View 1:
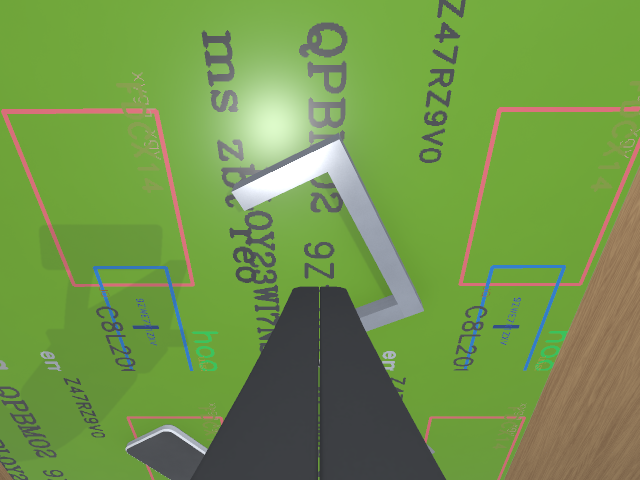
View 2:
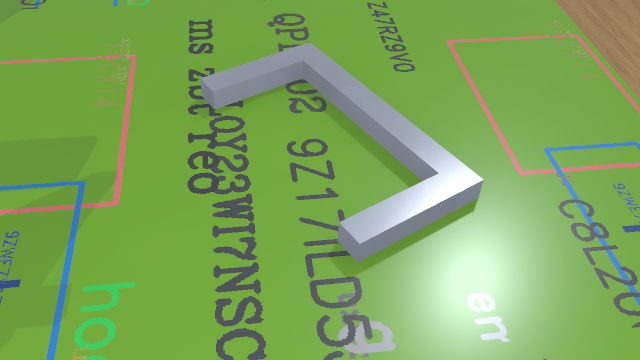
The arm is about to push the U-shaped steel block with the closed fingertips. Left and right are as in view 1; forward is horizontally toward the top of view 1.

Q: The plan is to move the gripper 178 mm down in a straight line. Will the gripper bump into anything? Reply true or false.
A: false
